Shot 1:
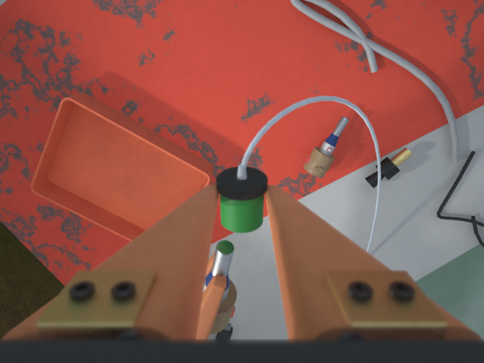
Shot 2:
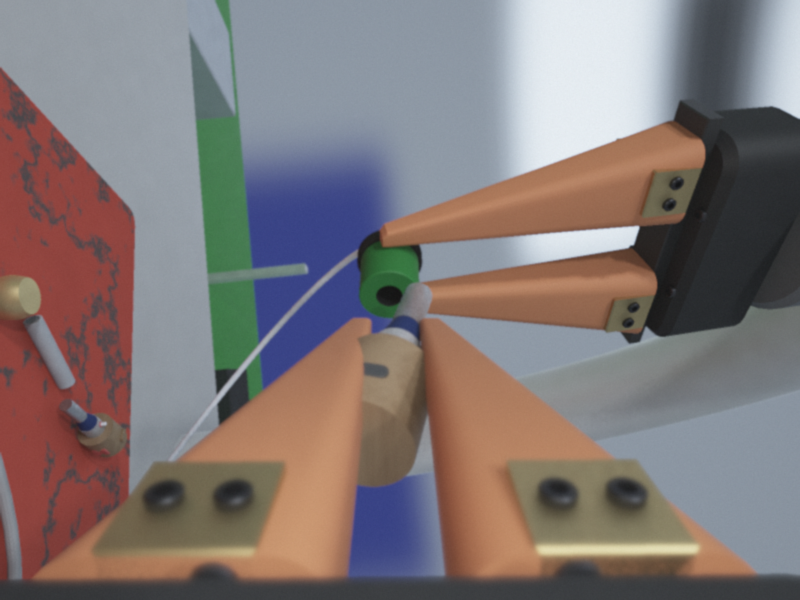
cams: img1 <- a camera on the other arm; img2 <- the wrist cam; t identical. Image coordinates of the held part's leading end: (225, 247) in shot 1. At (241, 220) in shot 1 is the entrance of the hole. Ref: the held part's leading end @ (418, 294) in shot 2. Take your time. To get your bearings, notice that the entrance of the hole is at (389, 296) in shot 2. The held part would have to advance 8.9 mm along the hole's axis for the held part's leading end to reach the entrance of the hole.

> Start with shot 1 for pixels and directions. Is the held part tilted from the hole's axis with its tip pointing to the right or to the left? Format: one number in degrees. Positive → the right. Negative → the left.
+9
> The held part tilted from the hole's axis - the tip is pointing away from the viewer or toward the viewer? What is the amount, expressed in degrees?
13 degrees toward
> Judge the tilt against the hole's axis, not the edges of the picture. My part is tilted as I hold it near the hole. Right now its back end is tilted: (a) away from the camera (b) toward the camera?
a
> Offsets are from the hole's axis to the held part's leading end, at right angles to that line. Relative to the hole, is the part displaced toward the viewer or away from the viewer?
Toward the viewer
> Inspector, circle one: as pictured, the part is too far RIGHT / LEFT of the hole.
Left
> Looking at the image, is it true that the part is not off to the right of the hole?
Yes
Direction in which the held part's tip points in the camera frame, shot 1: [0.17, -0.73, -0.67]
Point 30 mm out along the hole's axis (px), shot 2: (388, 360)
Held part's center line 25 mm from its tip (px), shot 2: (401, 337)
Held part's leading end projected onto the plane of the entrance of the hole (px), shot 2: (417, 277)
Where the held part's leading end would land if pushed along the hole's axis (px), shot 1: (225, 232)
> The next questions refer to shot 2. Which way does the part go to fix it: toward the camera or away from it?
Away from the camera, 8 mm.
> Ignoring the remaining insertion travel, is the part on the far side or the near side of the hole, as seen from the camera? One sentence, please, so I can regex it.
It is on the near side.
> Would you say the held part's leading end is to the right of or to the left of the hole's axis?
Right
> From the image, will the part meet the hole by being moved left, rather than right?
Yes
